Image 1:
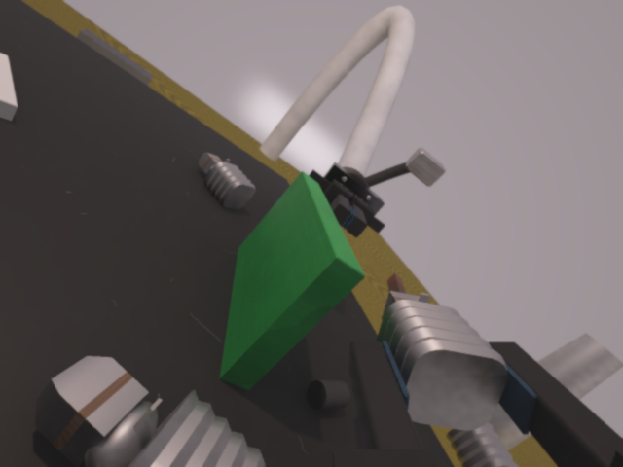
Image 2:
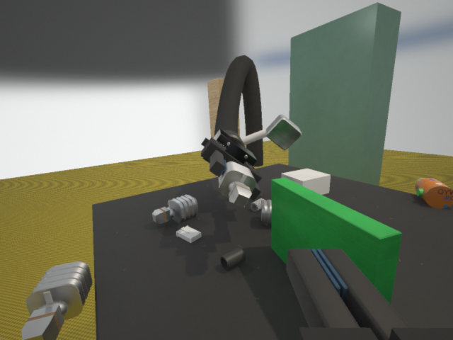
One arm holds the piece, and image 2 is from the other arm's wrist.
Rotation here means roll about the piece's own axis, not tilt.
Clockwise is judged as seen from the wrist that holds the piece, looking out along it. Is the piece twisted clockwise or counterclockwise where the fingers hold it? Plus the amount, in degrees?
11° clockwise

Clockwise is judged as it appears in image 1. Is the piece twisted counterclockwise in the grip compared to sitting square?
no
